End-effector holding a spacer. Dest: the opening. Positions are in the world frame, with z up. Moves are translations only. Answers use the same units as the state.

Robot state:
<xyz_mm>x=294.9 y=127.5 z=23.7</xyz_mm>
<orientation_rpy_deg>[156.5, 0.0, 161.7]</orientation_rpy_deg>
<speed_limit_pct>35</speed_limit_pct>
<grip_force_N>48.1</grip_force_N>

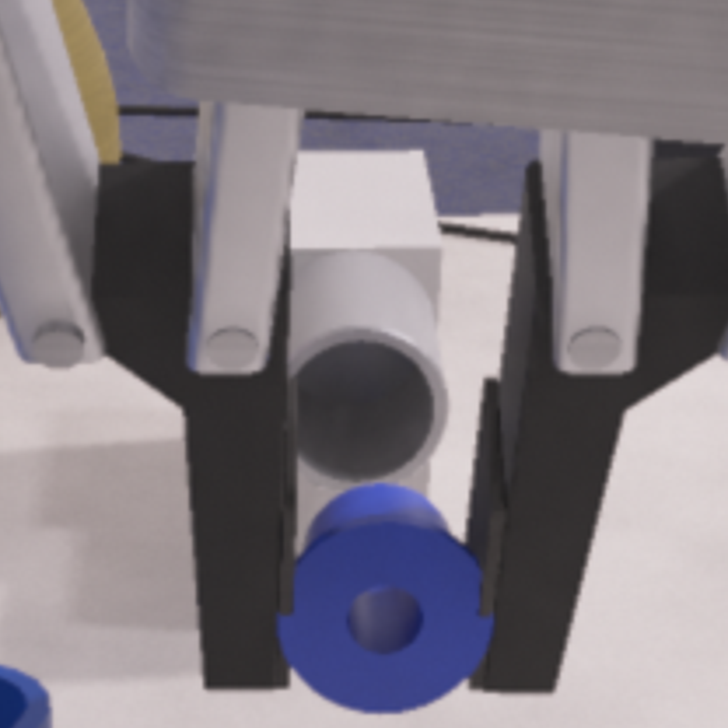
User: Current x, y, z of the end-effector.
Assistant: x=294.9 y=127.5 z=23.7
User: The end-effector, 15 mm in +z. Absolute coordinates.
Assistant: x=294.9 y=127.5 z=38.7
